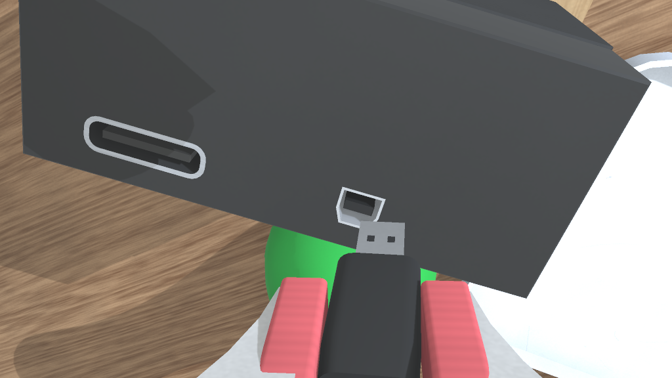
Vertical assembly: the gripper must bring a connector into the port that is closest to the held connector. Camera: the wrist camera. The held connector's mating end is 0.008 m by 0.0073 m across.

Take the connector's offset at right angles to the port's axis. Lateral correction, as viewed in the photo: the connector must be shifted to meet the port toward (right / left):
Left
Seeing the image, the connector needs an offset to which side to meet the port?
The left
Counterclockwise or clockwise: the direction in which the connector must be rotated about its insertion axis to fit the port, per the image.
clockwise
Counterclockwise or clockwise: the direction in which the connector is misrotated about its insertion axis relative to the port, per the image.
counterclockwise
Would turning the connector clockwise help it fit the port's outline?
Yes.
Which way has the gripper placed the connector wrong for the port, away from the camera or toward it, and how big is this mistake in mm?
Toward the camera, 3.9 mm.
